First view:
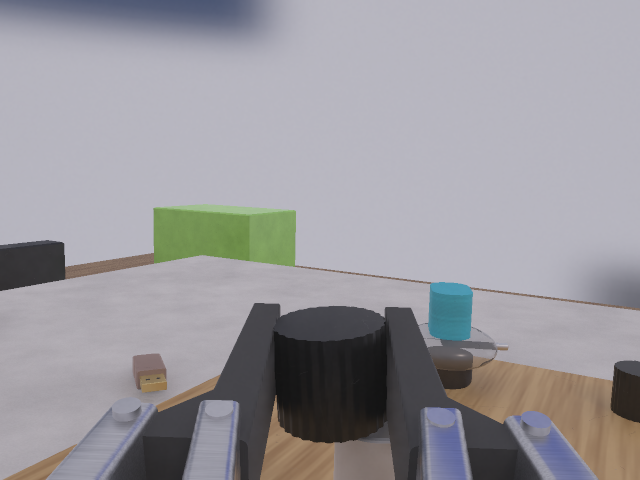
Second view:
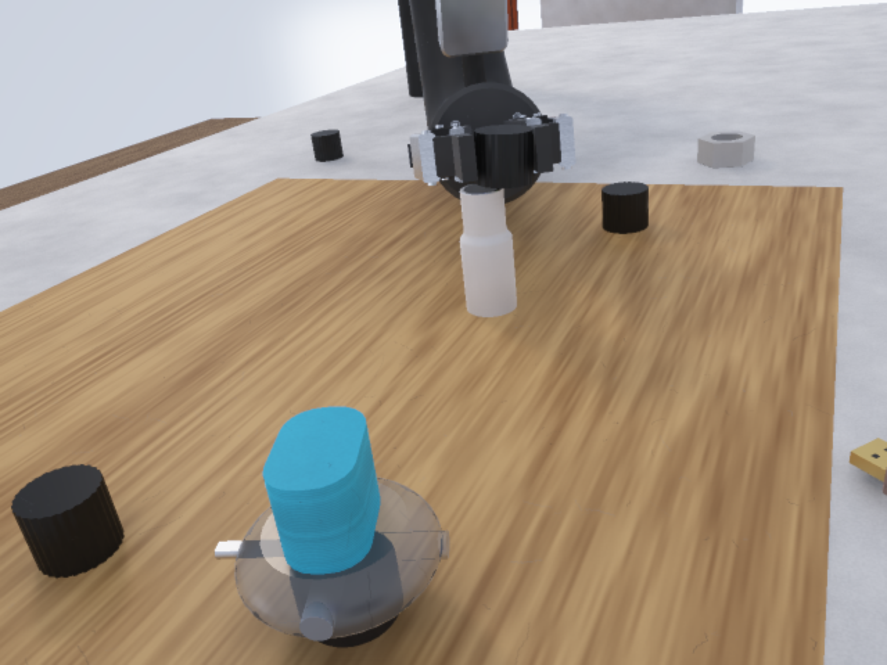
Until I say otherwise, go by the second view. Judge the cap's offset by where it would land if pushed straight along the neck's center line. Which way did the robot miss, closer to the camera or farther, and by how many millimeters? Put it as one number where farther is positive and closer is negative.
+1 mm
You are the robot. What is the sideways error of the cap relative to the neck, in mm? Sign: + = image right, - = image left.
+10 mm
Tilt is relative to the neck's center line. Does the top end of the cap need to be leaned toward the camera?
Yes
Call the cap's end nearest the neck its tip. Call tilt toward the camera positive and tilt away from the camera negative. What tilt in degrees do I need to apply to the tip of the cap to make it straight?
-3°
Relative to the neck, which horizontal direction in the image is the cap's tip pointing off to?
Left
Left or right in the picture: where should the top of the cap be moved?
Left
